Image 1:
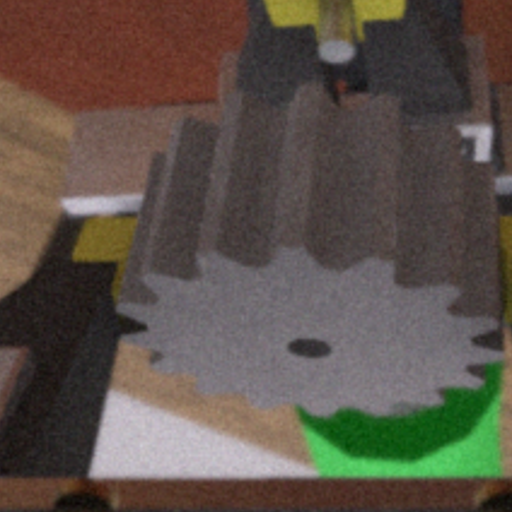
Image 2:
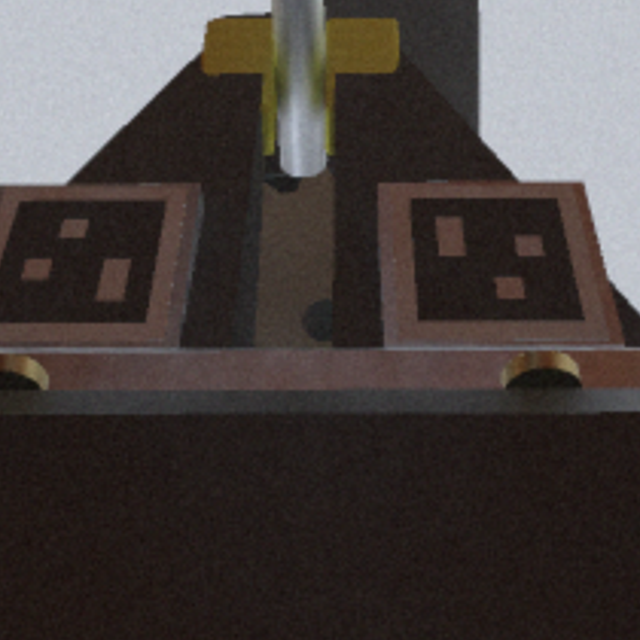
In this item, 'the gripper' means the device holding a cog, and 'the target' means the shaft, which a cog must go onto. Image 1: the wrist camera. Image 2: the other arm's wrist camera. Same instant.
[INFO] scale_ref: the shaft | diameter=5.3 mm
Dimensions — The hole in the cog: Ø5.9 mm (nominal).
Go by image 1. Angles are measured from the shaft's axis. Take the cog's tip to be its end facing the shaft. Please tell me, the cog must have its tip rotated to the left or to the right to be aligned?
To the left.

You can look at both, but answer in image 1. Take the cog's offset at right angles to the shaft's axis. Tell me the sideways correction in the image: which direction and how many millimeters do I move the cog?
Right, 1.7 mm

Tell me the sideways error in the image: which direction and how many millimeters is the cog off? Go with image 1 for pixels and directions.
Left, 1.7 mm

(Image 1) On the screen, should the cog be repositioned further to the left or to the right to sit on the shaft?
It should be repositioned further to the right.

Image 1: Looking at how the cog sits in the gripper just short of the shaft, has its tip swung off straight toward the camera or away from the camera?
Its tip has swung 6° away from the camera.

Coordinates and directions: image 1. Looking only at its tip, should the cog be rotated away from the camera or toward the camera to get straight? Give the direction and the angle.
Toward the camera, 6°

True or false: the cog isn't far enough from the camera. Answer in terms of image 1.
False

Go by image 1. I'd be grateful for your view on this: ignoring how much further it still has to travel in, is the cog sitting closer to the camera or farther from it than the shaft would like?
farther

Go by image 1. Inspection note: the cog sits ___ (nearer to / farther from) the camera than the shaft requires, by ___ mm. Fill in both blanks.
Farther from, 4.4 mm
